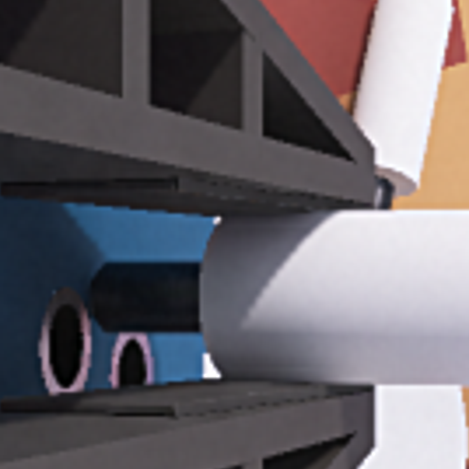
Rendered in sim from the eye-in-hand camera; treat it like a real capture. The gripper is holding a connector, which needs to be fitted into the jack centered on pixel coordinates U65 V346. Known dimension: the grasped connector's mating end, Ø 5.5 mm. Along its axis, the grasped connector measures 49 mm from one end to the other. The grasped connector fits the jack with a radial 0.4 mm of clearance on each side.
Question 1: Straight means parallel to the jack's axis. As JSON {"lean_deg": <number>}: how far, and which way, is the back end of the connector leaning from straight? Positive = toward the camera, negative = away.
{"lean_deg": 5}
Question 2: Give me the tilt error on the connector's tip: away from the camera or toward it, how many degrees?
Away from the camera, 5°
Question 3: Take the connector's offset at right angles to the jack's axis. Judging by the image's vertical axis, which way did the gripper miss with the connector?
Up
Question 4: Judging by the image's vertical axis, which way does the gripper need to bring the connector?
Down
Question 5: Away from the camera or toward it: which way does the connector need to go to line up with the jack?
toward
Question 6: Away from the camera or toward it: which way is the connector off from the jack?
away
